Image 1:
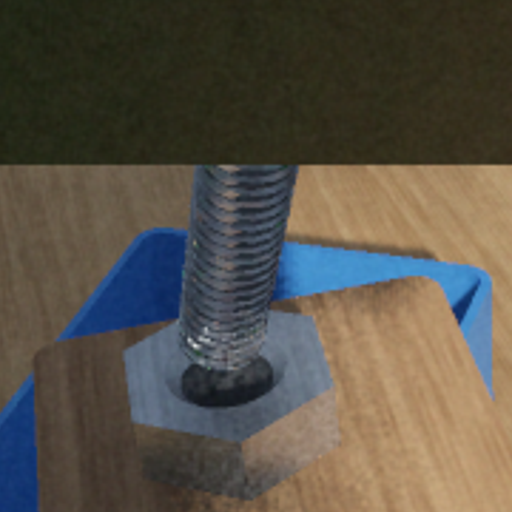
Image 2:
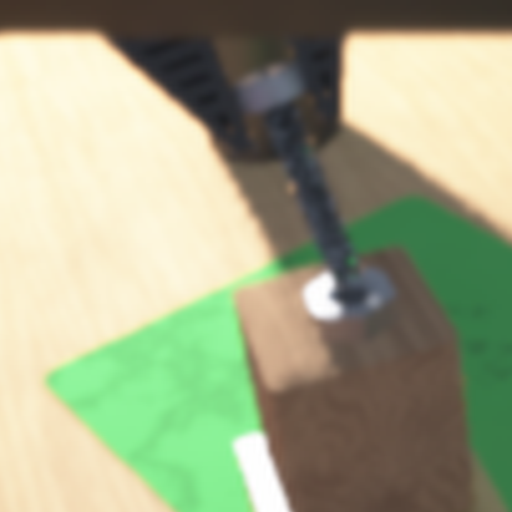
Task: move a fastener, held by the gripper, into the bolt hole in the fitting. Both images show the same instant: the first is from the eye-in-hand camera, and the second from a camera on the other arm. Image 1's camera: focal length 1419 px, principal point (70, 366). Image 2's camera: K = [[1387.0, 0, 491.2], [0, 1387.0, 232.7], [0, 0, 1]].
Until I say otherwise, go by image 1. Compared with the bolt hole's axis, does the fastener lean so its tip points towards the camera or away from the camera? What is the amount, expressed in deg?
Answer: 19 degrees away
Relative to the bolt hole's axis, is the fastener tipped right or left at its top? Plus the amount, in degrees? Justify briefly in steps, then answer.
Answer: Tip at (220, 337)
20 mm back along its center line: (242, 191)
If it were straight, that would be at (189, 145)
The difference has a component of 44.5 px right
At about 12.62 px/mm, that's 44.5 / 12.62 = 3.5 mm
Its top leans asin(3.5 / 20) = 10° that way, so its tip points left
Answer: 10 degrees right
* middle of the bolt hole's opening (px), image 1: (224, 367)
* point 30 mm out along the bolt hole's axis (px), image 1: (177, 73)
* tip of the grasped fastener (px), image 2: (348, 280)
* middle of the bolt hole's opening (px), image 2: (350, 292)
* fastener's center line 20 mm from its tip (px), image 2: (314, 197)
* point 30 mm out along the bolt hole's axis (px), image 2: (331, 173)
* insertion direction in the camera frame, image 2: [0.07, 0.85, 0.53]
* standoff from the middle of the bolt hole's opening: 3.4 mm
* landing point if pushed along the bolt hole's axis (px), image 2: (350, 292)
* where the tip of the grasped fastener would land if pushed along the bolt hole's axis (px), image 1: (224, 366)
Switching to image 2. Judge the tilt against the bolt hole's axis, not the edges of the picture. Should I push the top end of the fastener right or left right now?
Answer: Right
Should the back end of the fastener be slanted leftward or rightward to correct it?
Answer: It should be slanted rightward.
